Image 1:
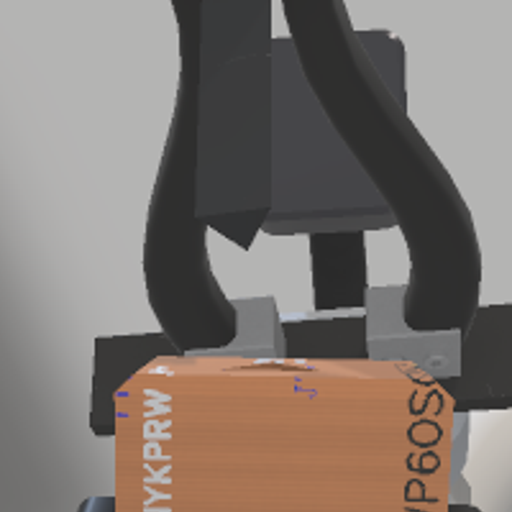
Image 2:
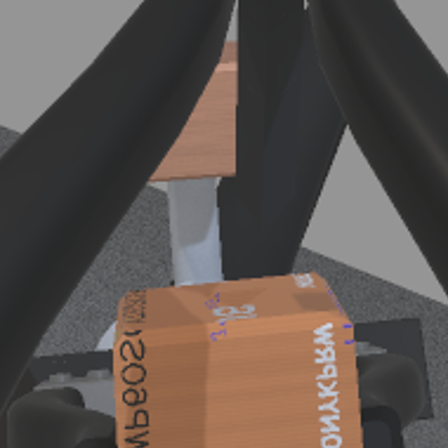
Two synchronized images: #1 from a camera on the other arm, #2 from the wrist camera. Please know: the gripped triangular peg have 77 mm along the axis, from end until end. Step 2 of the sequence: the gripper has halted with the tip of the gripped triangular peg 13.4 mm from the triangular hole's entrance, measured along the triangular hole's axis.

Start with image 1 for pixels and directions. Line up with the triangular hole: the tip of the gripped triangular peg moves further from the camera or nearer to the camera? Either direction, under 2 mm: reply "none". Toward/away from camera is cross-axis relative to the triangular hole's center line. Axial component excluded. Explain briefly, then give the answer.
Image 1: tip at (237, 225), triangular hole at (272, 367)
Image 2: tip at (263, 204), triangular hole at (235, 297)
Let g be the gap along the axis, d the offset away from image 1's camera, and s the offset to the right in image 1
s ≈ -3.7 mm
In image 1 it looks 14.2 mm out along the axis: 1.0 g + 0.09 d = 14.2
In image 2 it looks 10.5 mm out along the axis: 0.97 g - 0.26 d - 0.02 s = 10.5
Solving: g = 13.3 mm, d = 9.6 mm
Answer: nearer
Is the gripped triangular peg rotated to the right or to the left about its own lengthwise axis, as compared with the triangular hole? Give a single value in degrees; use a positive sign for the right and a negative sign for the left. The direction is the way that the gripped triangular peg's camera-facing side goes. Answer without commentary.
-11
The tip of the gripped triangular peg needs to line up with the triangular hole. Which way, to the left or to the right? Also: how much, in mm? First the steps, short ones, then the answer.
Tip at (237, 225), triangular hole at (272, 367)
Gap along the axis ≈ 13.4 mm
Pushed straight in, it lands at (236, 358)
Its miss has a component of 36.8 px to the left
Scale that way ≈ 10.01 px/mm
Offset = 36.8 / 10.01 = 3.7 mm
Answer: right, 3.7 mm
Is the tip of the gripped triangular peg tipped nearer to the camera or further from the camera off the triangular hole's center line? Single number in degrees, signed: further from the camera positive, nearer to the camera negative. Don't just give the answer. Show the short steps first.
If it were straight, the gripped triangular peg would be seen about 92° from end-on
It's seen about 126° from end-on
Its rear end leans 126 - 92 = 34° further from the camera, so its tip points nearer to the camera
Answer: -34
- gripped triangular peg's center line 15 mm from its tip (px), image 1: (239, 108)
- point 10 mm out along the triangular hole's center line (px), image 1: (275, 260)
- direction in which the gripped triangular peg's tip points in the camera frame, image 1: [-0.01, 0.93, -0.37]
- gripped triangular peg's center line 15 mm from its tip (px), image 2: (266, 112)
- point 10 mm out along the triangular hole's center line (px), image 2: (230, 220)
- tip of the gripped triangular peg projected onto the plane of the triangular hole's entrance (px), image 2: (271, 314)
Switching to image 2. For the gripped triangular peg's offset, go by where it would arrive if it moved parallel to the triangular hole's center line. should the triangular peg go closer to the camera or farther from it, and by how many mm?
farther from the camera, 9.0 mm
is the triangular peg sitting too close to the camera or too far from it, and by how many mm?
too close to the camera, 9.0 mm
